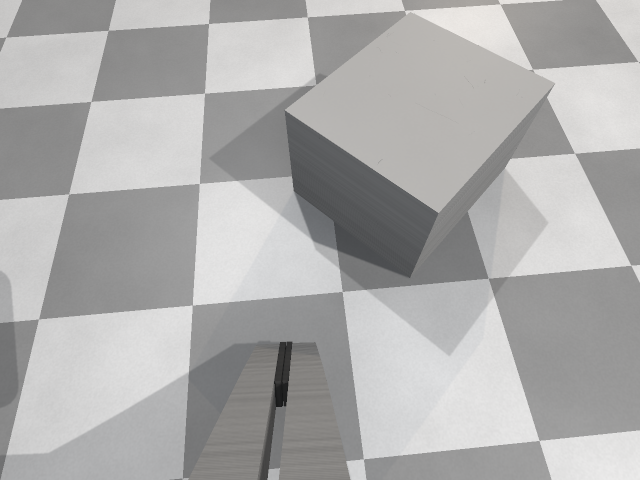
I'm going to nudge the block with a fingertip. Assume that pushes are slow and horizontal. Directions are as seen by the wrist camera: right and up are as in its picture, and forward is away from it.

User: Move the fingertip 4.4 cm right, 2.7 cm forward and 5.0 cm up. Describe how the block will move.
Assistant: It slides, and turns counterclockwise by about 20° (seen from above).
